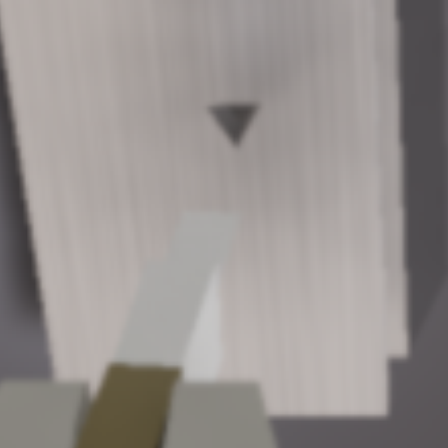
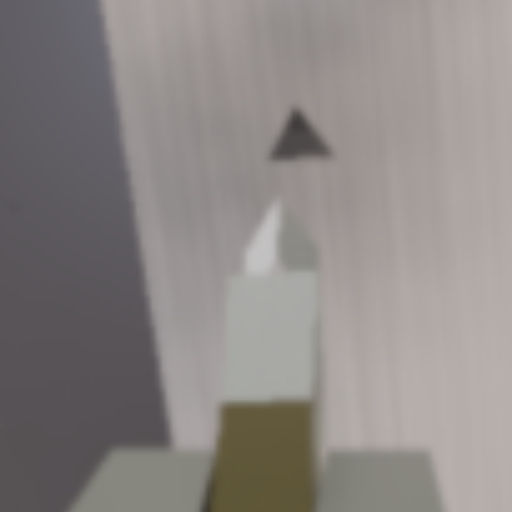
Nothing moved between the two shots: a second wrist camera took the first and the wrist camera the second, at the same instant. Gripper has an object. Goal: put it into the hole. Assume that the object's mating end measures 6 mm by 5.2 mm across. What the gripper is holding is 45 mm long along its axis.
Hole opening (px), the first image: (234, 119)
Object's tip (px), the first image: (213, 226)
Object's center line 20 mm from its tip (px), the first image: (176, 334)
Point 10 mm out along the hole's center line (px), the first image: (224, 160)
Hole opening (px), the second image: (299, 141)
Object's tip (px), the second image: (281, 231)
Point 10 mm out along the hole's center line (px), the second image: (291, 192)
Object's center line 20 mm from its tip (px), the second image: (276, 364)
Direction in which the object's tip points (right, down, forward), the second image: [-0.08, -0.47, 0.88]
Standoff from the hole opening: 20.5 mm
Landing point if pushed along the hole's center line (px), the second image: (298, 120)
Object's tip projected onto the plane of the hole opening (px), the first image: (234, 135)
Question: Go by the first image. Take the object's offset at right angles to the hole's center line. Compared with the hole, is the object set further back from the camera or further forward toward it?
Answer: Further back
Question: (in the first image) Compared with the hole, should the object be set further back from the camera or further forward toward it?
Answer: Further forward
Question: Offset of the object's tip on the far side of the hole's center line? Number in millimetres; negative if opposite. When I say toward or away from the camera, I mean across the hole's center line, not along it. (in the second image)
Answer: -2.1
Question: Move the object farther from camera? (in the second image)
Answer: Yes
